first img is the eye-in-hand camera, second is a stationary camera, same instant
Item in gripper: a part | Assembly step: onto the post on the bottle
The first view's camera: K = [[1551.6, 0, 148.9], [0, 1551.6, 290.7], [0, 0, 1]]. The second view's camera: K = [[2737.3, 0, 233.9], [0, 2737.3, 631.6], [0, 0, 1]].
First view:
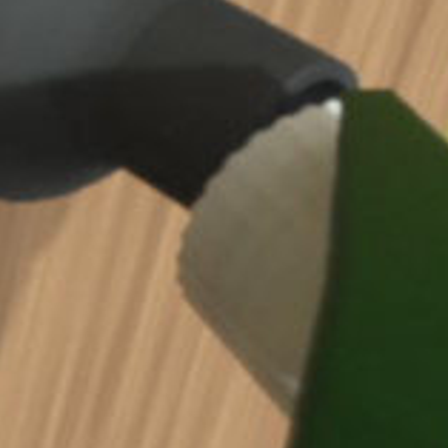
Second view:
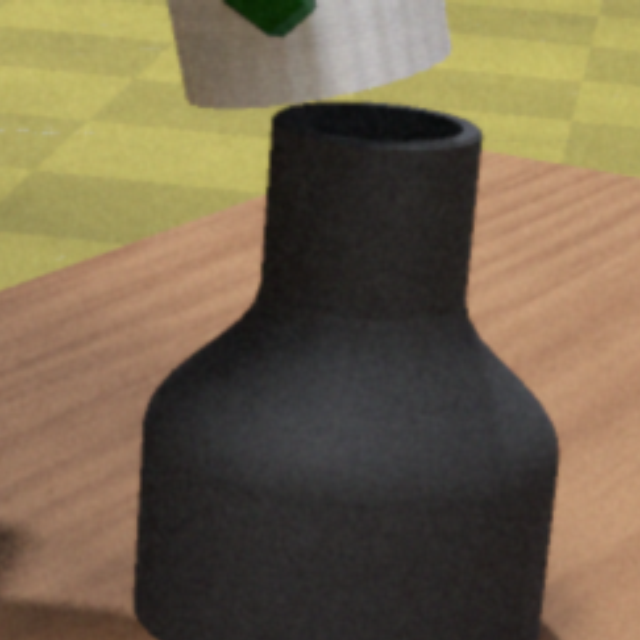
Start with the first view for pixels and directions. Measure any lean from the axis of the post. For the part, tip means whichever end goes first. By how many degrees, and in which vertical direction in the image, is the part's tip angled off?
11° up

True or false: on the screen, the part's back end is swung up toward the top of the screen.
False

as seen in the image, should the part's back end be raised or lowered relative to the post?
it should be raised.

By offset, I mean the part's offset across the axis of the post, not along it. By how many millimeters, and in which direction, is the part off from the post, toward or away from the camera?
3.1 mm toward the camera

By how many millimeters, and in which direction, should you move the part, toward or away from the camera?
3.1 mm away from the camera

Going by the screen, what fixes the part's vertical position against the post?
Bring it higher

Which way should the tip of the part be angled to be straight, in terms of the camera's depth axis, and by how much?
Toward the camera, 9°
